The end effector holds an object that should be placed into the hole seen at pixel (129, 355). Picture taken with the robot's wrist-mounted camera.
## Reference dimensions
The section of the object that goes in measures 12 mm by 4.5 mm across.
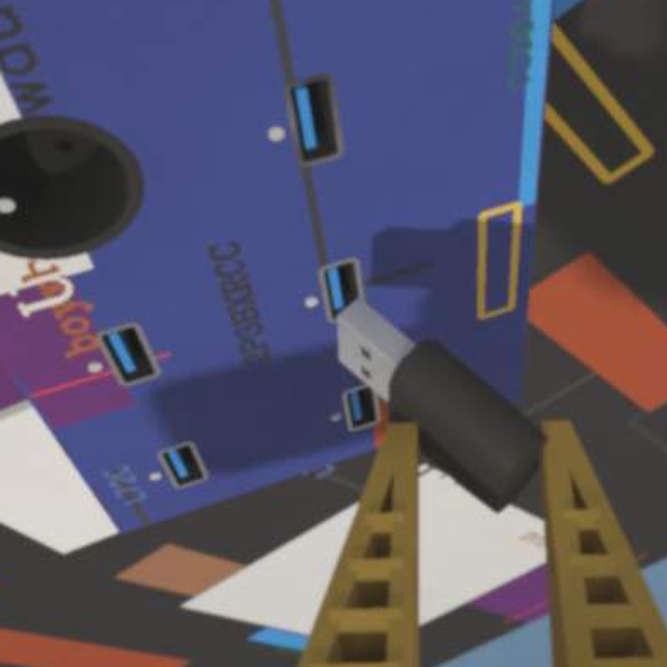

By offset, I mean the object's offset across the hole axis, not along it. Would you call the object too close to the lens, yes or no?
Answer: Yes
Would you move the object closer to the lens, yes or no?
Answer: No
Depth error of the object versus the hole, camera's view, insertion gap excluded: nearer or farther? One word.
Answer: nearer
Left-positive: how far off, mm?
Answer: -31.1 mm
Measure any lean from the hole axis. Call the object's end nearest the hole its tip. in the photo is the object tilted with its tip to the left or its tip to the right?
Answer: left
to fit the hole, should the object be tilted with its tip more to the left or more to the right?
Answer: right
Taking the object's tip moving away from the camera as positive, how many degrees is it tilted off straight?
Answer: -8°
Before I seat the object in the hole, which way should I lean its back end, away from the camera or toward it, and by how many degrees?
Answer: Toward the camera, by 8 degrees.
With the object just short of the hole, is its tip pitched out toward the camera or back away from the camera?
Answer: Out toward the camera
